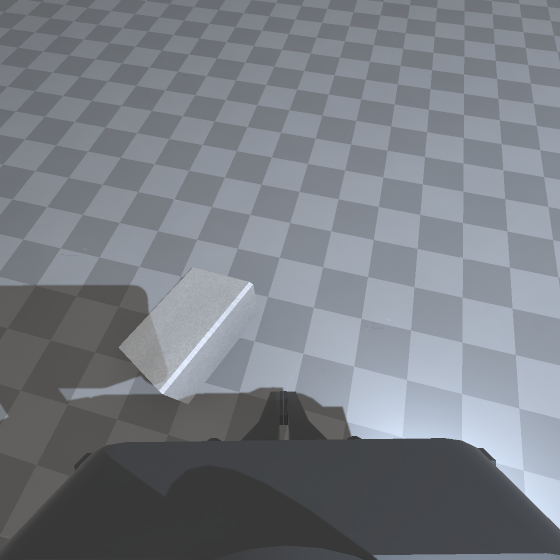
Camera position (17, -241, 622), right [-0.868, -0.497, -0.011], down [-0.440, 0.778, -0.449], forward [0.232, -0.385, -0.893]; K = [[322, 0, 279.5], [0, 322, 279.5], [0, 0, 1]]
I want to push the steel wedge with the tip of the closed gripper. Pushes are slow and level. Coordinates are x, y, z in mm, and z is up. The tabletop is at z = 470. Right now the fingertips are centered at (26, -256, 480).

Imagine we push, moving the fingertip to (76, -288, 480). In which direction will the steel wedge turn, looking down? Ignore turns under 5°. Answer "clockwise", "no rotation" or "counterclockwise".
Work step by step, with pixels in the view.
The push goes from (283, 395) to (228, 283).
In the view, it goes mostly up.
The center of mass is at (195, 330).
The push's line passes right of the center of mass.
Pushing up, right of the center of mass, turns it counterclockwise.
Answer: counterclockwise

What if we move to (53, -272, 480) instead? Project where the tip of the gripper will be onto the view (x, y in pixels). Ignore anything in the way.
(249, 333)
